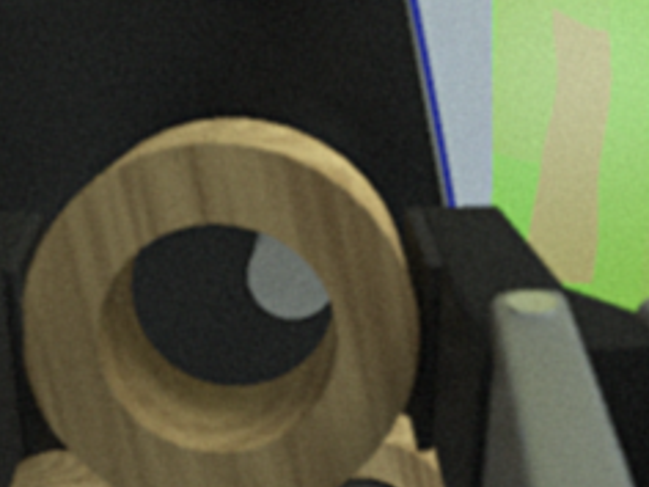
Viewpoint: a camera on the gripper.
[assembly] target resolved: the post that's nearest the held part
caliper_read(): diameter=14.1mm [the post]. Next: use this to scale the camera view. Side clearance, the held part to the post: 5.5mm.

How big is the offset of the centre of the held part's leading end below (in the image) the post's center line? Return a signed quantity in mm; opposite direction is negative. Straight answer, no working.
-9.0

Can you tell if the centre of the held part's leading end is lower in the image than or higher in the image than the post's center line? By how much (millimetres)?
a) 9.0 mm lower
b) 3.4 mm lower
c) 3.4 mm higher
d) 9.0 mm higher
d
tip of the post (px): (292, 275)
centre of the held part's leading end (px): (233, 289)
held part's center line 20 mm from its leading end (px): (217, 339)
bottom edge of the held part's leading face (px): (233, 447)
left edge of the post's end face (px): (248, 275)
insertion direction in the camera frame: [0.07, -0.11, 0.99]

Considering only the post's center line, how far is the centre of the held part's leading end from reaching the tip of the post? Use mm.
Can't tell exactly from nearly end-on: about 32 to 51 mm. A side view would settle it.
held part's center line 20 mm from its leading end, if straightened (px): (217, 338)
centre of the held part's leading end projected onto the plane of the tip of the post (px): (255, 220)
